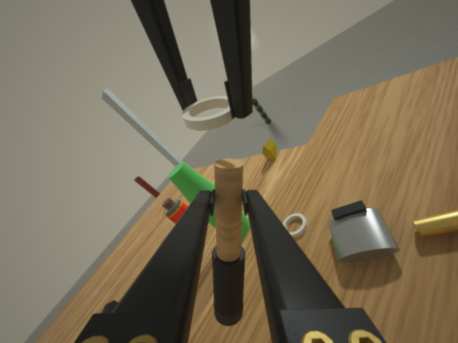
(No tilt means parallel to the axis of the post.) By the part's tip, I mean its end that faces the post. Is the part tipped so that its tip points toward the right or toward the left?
Its tip points toward the right.

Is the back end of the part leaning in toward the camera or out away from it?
toward

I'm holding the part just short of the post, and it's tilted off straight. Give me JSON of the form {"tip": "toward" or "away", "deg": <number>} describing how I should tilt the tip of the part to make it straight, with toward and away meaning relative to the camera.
{"tip": "toward", "deg": 16.9}

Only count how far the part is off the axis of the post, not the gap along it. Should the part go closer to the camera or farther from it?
Closer

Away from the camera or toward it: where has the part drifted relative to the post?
Away from it

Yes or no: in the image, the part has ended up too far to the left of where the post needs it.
Yes

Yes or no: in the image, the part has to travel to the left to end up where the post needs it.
No
